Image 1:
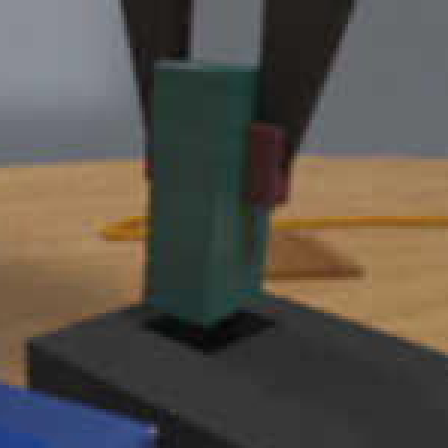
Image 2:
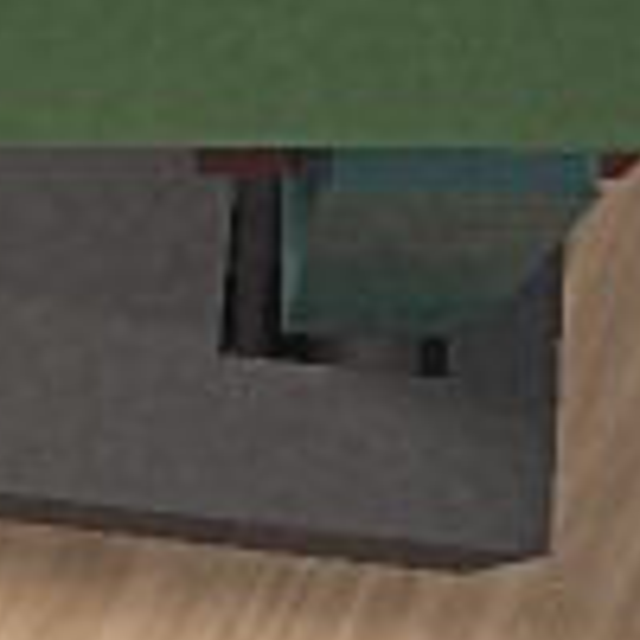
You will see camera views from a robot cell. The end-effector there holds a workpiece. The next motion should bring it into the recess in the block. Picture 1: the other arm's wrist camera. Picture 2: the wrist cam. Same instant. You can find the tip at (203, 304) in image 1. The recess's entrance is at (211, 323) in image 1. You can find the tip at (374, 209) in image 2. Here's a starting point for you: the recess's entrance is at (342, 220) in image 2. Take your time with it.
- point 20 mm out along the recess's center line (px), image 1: (218, 238)
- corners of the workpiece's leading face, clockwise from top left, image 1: (146, 307), (203, 284), (256, 301), (203, 327)
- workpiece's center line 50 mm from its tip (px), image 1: (221, 79)
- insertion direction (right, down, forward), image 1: [-0.03, 0.91, 0.42]
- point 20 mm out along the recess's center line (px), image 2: (365, 165)
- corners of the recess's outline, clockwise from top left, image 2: (244, 71), (464, 90), (446, 378), (218, 354)
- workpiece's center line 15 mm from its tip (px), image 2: (391, 167)
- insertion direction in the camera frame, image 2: [0.10, 0.24, 0.97]
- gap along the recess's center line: 4.1 mm
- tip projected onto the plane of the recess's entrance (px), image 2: (369, 219)
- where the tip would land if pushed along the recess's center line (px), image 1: (202, 320)

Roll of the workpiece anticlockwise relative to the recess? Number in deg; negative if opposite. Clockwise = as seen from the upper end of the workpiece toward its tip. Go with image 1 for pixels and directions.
5

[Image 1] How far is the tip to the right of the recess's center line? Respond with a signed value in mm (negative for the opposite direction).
-2.2

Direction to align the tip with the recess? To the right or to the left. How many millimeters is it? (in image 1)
right, 2.2 mm

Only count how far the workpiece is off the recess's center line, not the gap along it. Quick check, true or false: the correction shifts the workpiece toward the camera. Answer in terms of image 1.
True

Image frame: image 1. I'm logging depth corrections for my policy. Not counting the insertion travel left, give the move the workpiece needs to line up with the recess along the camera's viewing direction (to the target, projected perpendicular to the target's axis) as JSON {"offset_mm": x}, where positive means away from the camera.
{"offset_mm": -1.2}

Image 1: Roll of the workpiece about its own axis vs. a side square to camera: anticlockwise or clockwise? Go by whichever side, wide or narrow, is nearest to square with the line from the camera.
clockwise

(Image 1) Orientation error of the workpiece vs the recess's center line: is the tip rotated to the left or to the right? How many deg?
left, 1°

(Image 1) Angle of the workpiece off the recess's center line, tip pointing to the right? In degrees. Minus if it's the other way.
-1

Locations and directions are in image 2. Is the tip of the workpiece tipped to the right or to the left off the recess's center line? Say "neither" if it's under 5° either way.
neither

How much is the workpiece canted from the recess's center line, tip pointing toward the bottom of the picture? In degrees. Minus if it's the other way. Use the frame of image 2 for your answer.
0
